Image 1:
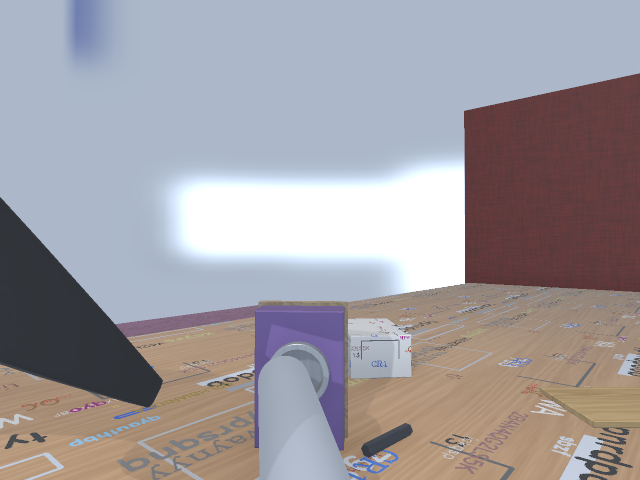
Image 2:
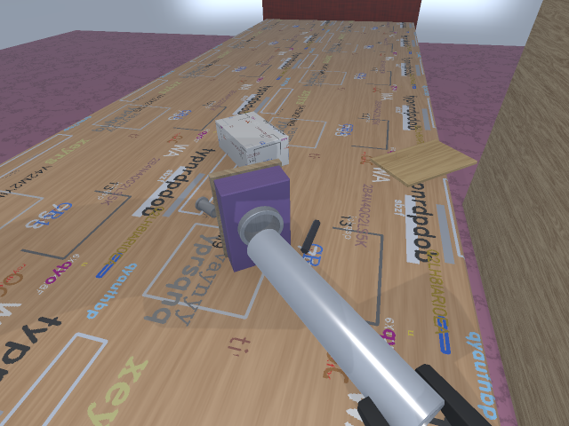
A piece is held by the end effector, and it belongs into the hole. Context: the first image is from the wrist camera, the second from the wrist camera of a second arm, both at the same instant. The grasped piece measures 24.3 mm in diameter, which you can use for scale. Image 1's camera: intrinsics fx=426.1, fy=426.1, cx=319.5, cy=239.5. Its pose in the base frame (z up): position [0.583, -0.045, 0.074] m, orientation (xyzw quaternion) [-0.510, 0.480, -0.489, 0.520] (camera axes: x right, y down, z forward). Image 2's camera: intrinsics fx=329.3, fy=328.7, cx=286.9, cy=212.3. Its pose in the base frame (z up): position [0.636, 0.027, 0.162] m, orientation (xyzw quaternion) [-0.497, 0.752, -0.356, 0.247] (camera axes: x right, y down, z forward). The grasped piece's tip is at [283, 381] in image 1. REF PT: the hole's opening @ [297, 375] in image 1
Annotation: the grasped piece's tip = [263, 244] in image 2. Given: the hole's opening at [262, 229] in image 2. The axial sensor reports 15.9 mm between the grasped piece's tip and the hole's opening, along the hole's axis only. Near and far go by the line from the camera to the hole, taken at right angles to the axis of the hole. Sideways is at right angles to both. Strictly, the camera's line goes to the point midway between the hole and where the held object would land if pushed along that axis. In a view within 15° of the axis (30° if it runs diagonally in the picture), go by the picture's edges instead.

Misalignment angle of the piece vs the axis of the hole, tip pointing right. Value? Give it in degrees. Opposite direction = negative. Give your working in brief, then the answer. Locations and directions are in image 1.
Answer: Tip at [283, 381]
50 mm back along its center line: [292, 425]
If it were straight, that would be at [263, 424]
The difference has a component of 27.4 px right
At about 2.77 px/mm, that's 27.4 / 2.77 = 9.9 mm
Its tail end leans asin(9.9 / 50) = 11° that way, so its tip points left
Final answer: -11
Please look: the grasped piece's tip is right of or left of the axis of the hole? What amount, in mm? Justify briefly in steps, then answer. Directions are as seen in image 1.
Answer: Tip at [283, 381], hole at [297, 375]
Gap along the axis ≈ 15.9 mm
Pushed straight in, it lands at [288, 371]
Its miss has a component of 10.1 px left
Scale that way ≈ 1.95 px/mm
Offset = 10.1 / 1.95 = 5.2 mm
Final answer: 5.2 mm left
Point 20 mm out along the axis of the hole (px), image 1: [292, 388]
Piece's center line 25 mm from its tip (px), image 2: [284, 267]
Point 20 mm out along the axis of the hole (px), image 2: [272, 248]
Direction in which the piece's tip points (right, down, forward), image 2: [-0.57, -0.52, 0.64]
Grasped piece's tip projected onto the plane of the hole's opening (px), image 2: [255, 229]
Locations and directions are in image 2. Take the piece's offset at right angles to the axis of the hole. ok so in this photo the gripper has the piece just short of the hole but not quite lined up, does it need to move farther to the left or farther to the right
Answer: farther to the right
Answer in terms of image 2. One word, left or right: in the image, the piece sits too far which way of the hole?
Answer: left
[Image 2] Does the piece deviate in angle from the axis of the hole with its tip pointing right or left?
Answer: Left
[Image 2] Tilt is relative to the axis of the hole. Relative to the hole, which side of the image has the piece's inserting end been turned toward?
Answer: Left
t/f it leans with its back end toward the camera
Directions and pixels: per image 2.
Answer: false
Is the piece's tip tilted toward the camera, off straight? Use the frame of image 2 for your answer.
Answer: Yes.
